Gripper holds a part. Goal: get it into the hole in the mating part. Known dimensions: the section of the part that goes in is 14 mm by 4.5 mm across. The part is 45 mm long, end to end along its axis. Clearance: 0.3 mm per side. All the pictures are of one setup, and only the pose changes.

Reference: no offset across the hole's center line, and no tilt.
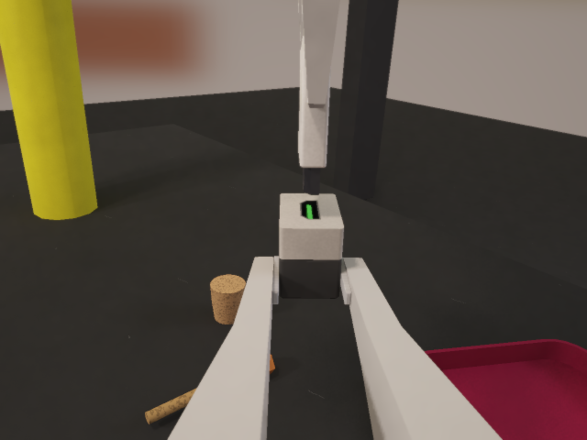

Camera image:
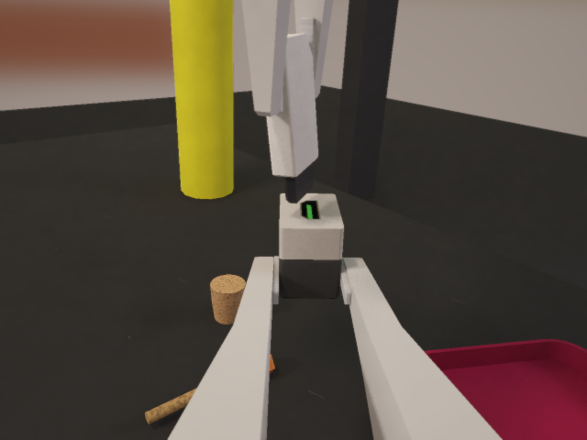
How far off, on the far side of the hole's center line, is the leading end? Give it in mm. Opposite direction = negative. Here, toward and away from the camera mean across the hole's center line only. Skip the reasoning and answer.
-2.1
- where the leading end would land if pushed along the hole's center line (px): (298, 211)

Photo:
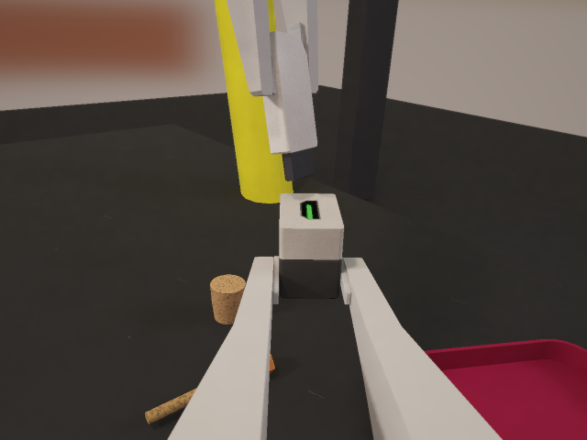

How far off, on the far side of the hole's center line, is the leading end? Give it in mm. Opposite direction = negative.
12.1
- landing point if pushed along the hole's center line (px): (298, 195)

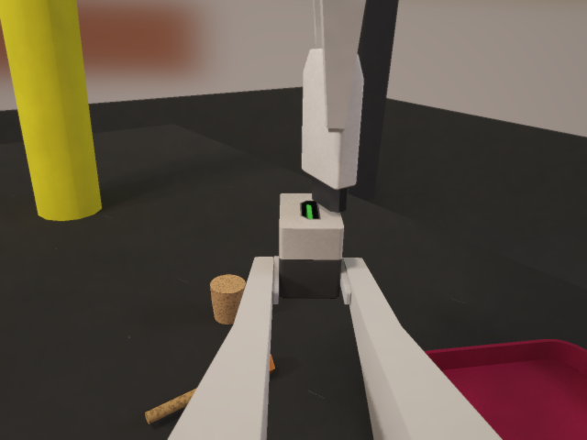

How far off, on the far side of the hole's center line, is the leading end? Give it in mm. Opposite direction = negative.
0.5
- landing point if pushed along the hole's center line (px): (326, 209)

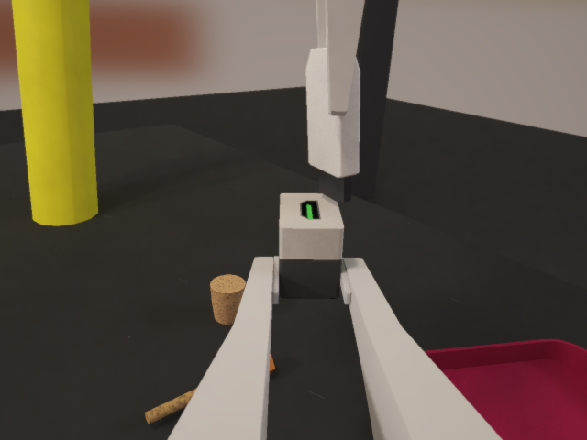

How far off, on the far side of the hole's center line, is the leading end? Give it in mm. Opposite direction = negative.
7.6
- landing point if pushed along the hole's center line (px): (332, 201)

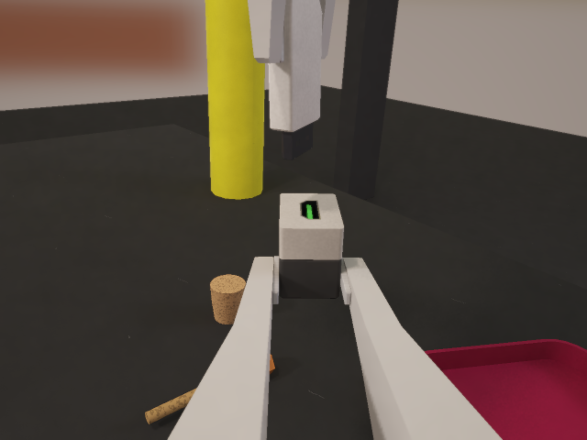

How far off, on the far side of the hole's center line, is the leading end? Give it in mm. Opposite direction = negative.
3.5
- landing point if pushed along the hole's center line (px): (295, 204)

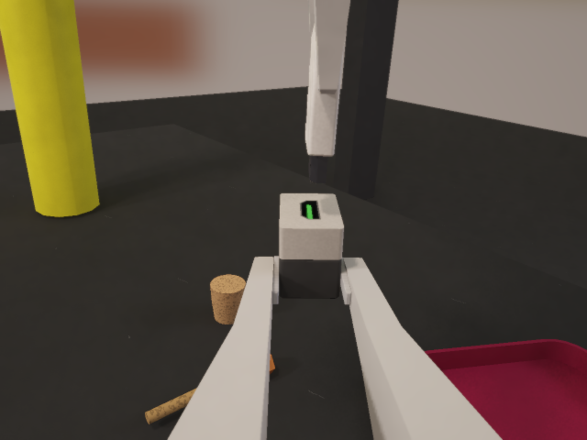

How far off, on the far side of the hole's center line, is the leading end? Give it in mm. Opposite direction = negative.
0.1
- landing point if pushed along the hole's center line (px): (315, 209)

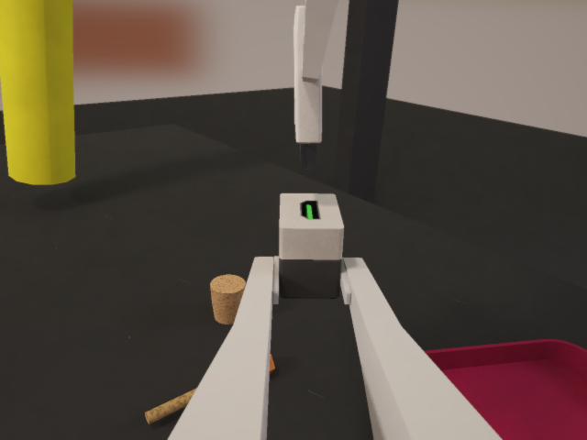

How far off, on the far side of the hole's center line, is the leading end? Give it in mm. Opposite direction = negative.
7.5
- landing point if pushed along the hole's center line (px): (306, 200)
